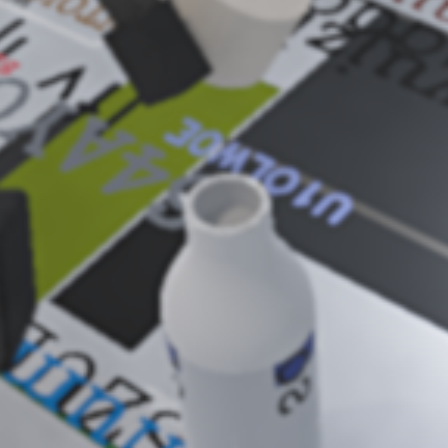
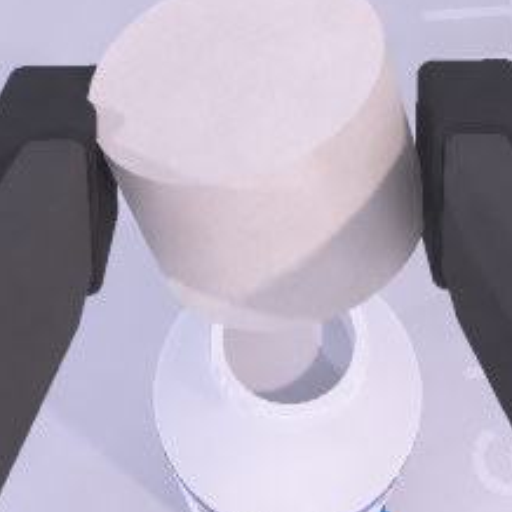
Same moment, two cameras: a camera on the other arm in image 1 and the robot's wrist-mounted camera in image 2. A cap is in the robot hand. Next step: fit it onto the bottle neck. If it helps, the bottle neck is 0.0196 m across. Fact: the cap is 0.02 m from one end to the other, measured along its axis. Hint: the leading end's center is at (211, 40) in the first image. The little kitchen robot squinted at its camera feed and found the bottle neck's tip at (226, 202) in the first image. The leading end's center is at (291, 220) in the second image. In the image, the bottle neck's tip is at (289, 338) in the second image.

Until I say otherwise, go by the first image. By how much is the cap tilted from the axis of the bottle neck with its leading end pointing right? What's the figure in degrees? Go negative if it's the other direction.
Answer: -27
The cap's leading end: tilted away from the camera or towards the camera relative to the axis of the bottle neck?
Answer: Away
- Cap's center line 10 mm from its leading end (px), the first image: (231, 6)
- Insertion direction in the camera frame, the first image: [0.04, 0.68, 0.74]
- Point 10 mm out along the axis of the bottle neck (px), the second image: (289, 319)
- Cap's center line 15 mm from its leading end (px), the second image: (248, 109)
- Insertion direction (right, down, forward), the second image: [0.00, 0.32, 0.95]
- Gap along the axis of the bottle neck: 46.5 mm
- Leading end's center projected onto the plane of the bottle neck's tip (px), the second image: (288, 333)
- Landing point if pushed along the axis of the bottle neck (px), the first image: (229, 203)
